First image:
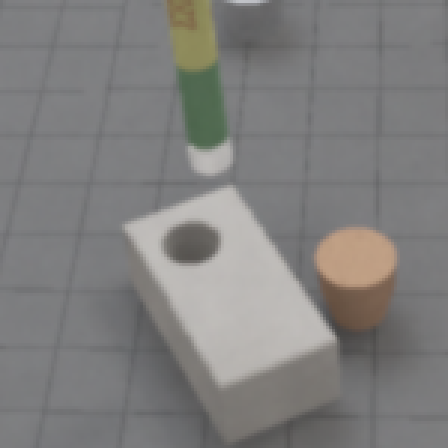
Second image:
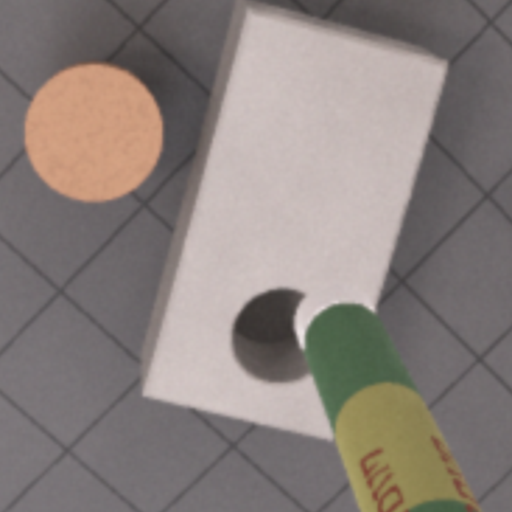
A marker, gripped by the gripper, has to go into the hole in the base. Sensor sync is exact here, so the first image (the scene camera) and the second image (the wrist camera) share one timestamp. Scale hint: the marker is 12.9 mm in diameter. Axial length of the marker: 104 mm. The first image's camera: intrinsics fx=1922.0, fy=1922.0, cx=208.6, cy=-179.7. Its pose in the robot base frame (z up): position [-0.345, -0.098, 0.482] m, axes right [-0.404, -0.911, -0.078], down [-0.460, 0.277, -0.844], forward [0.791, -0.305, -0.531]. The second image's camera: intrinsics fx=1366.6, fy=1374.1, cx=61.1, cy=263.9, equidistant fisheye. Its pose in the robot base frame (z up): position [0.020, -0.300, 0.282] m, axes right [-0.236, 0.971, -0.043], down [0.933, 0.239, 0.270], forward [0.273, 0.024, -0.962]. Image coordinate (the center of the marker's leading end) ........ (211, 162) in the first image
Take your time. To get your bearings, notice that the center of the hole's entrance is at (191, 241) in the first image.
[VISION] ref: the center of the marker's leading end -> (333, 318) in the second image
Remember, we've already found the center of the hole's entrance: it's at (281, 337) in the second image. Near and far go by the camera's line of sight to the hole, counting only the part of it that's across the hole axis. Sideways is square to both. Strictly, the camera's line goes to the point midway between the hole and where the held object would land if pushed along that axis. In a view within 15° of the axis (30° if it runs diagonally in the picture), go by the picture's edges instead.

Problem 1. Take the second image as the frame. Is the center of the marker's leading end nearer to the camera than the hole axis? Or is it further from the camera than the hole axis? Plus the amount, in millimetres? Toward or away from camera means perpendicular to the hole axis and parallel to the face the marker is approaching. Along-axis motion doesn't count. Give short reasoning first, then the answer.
The second image: leading end at (333, 318), hole at (281, 337)
The first image: leading end at (211, 162), hole at (191, 241)
Let g be the gap along the axis, d the offset away from the second image's camera, and s the offset to the right in the second image
s ≈ 9.9 mm
In the second image it looks -0.1 mm out along the axis: 0.34 g + 0.94 d - 0.05 s = -0.1
In the first image it looks 23.1 mm out along the axis: 0.72 g + 0.39 d - 0.58 s = 23.1
Solving: g = 49.5 mm, d = -17.5 mm
So: Nearer, 17.5 mm

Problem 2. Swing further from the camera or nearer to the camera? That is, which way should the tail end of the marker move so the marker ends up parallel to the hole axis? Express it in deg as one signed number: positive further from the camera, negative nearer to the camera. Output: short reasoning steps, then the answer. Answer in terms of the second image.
Leading end at (333, 318)
50 mm back along its center line: (395, 456)
If it were straight, that would be at (391, 442)
The difference has a component of 15.1 px further from the camera
At about 7.17 px/mm, that's 15.1 / 7.17 = 2.1 mm
Its tail end leans asin(2.1 / 50) = 2° that way, so its leading end points nearer to the camera
So: -2

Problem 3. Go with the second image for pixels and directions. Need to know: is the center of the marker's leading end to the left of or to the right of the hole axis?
Right
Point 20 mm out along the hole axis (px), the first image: (186, 197)
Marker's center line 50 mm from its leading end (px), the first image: (192, 34)
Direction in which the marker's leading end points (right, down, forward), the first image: [0.11, 0.85, 0.51]
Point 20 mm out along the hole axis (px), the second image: (293, 372)
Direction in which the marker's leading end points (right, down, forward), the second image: [0.03, -0.31, 0.95]
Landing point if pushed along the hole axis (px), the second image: (296, 239)
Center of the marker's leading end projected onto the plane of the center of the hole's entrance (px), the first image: (223, 277)
